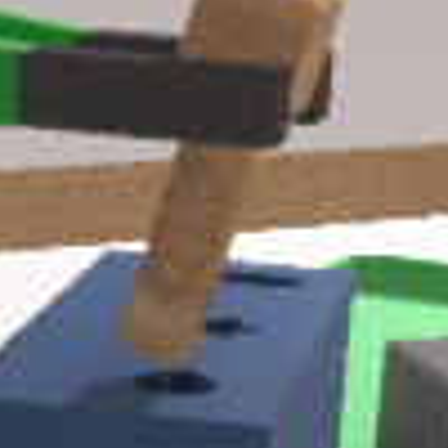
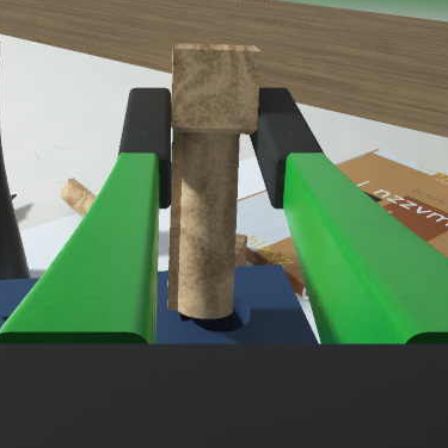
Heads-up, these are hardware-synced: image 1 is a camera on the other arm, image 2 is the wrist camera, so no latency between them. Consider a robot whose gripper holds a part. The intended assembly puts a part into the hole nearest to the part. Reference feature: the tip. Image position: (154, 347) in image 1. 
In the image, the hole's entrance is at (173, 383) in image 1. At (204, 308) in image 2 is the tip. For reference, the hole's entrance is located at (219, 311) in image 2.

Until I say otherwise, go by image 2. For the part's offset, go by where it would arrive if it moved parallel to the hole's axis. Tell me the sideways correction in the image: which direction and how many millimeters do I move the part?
Right, 3 mm
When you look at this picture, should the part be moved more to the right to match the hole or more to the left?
right
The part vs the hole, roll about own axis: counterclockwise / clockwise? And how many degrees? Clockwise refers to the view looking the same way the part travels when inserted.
Clockwise, 6°
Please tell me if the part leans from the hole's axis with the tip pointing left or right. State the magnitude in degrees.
0°
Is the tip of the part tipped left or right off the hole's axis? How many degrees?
0°
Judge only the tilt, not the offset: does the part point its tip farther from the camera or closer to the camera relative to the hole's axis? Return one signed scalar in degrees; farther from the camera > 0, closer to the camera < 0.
-16
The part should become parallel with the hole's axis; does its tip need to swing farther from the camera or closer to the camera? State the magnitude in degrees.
Farther, 16°
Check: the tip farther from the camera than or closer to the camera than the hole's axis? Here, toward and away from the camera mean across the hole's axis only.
Closer
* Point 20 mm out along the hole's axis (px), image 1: (182, 236)
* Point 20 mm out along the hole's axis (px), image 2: (222, 226)
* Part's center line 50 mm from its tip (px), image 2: (213, 53)
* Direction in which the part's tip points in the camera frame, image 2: [-0.03, 1.00, 0.08]
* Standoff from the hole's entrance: 4 mm
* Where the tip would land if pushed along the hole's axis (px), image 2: (204, 324)
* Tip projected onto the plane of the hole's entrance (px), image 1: (153, 374)
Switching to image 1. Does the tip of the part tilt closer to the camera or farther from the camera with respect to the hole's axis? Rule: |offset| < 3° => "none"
Farther
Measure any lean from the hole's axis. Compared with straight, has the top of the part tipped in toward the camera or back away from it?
It has tipped 6 degrees in toward the camera.
